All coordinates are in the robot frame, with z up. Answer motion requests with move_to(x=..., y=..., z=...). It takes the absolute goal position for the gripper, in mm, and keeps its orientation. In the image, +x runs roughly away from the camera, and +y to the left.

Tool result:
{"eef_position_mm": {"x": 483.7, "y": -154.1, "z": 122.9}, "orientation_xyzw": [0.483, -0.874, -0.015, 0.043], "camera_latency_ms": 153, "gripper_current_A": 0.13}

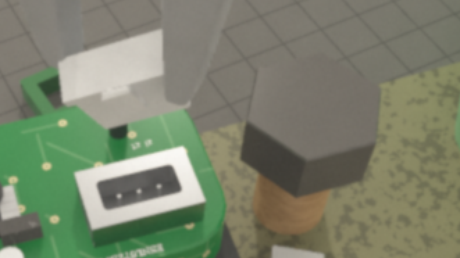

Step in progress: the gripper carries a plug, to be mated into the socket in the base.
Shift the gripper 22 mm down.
move_to(x=483.7, y=-154.1, z=100.9)
